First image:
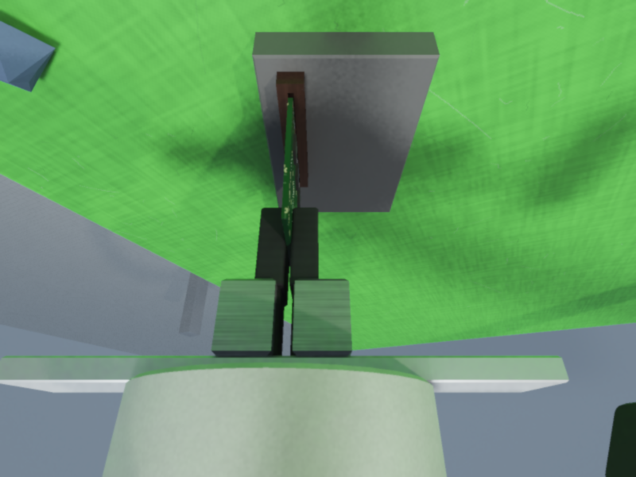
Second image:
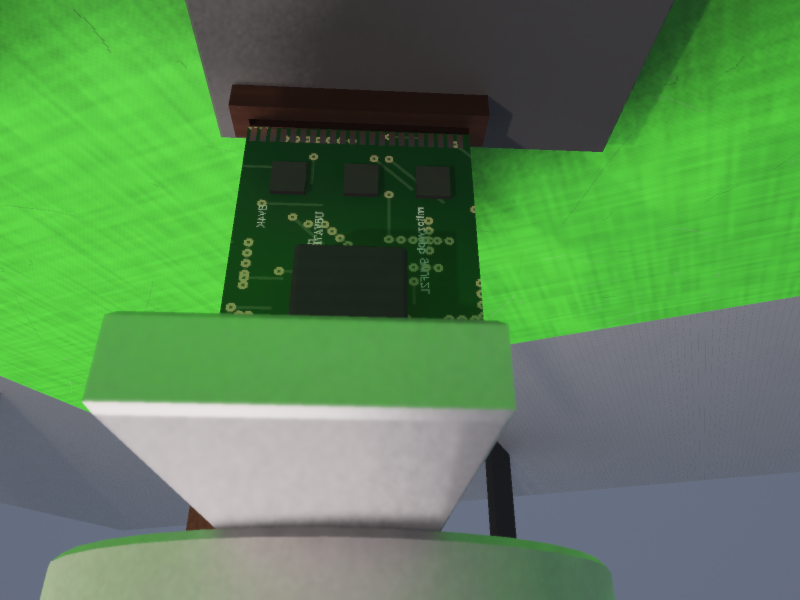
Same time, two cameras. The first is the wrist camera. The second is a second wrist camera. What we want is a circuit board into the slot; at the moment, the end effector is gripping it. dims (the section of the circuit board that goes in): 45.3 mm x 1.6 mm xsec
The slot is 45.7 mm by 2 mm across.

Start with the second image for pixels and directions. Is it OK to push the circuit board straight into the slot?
Yes. It's lined up and straight, so push it straight in.
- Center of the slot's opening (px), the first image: (294, 144)
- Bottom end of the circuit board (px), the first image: (294, 147)
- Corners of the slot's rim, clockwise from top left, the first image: (287, 93), (293, 93), (299, 182), (295, 182)
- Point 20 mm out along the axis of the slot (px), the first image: (292, 186)
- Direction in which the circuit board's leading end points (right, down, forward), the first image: [0.00, -0.87, 0.49]
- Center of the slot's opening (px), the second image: (360, 126)
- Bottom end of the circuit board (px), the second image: (359, 132)
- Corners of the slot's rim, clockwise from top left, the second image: (248, 118), (470, 127), (468, 134), (249, 125)
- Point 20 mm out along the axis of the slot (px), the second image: (357, 203)
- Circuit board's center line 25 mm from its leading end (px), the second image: (356, 231)
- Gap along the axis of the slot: 1.7 mm
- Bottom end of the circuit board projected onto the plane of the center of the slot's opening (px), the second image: (359, 126)
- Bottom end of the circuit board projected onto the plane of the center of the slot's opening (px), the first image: (294, 144)
